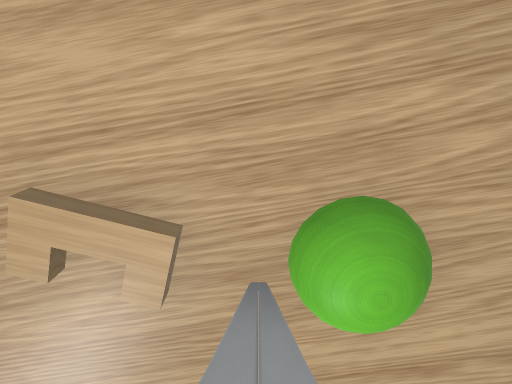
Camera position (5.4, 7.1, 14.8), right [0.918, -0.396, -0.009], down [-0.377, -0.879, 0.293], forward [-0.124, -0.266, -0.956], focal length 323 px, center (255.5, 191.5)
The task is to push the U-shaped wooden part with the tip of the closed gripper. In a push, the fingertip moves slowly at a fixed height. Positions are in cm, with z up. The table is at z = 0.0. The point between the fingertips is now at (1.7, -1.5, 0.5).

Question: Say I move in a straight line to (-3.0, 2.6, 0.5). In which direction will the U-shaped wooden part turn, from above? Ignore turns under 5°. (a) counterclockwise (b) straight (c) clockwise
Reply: b
